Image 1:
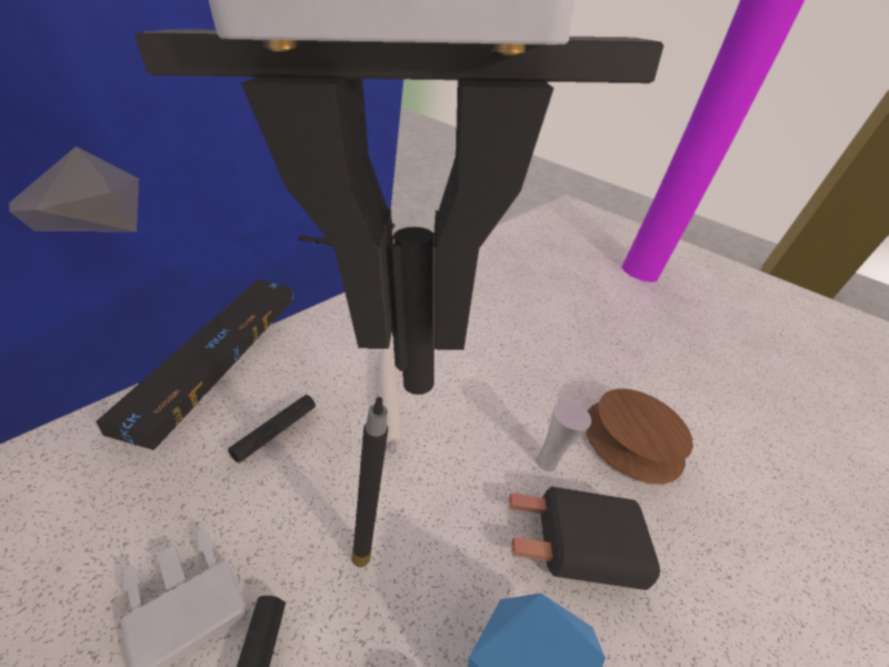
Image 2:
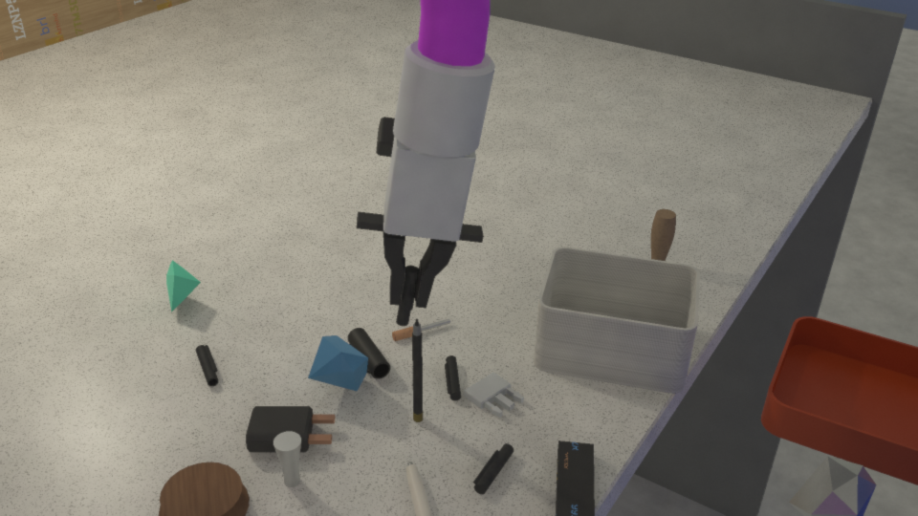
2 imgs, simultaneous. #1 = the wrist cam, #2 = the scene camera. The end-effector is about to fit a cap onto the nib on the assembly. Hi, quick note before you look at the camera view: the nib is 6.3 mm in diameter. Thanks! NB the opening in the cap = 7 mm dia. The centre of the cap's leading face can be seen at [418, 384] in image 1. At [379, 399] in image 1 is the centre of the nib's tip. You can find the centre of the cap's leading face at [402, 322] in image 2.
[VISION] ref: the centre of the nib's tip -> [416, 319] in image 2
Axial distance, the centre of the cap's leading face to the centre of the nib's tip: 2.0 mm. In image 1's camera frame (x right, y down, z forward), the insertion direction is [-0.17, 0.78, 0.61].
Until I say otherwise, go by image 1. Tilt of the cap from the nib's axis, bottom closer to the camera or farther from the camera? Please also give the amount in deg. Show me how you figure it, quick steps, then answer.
Bottom at [418, 384]
30 mm back along its center line: [415, 299]
If it were straight, that would be at [434, 301]
The difference has a component of 0.1 px farther from the camera
At about 2.17 px/mm, that's 0.1 / 2.17 = 0.0 mm
Its tail end leans asin(0.0 / 30) = 0° that way
Answer: 0°
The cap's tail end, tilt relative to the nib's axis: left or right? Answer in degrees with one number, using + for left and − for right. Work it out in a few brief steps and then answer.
Bottom at [418, 384]
30 mm back along its center line: [415, 299]
If it were straight, that would be at [434, 301]
The difference has a component of 18.6 px left
At about 3.93 px/mm, that's 18.6 / 3.93 = 4.7 mm
Its tail end leans asin(4.7 / 30) = 9° that way, so its bottom points right
Answer: 9
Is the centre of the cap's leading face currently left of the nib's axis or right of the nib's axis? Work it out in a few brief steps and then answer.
Bottom at [418, 384], nib at [379, 399]
Gap along the axis ≈ 2.0 mm
Pushed straight on, it lands at [417, 389]
Its miss has a component of 36.5 px right
Scale that way ≈ 3.41 px/mm
Offset = 36.5 / 3.41 = 10.7 mm
Answer: Right
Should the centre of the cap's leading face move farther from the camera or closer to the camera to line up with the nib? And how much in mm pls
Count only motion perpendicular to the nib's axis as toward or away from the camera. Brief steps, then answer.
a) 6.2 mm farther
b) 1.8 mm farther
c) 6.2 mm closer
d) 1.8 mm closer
Image 1: bottom at [418, 384], nib at [379, 399]
Image 2: bottom at [402, 322], nib at [416, 319]
Let g be the gap along the axis, d the offset away from image 1's camera, and s the offset to the right in image 1
s ≈ 10.7 mm
In image 1 it looks 5.4 mm out along the axis: 0.68 g + 0.73 d - 0.05 s = 5.4
In image 2 it looks -2.1 mm out along the axis: 0.8 g - 0.6 d = -2.1
Solving: g = 2.0 mm, d = 6.2 mm
Answer: c
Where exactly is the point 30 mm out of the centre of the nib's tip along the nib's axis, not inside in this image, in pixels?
[388, 315]
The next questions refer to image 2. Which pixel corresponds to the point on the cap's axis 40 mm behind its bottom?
[410, 277]
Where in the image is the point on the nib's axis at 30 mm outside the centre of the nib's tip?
[416, 286]
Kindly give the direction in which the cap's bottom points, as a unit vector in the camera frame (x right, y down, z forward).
[-0.17, 0.83, 0.53]
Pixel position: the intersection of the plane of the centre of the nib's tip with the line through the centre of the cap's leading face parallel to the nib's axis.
[402, 324]
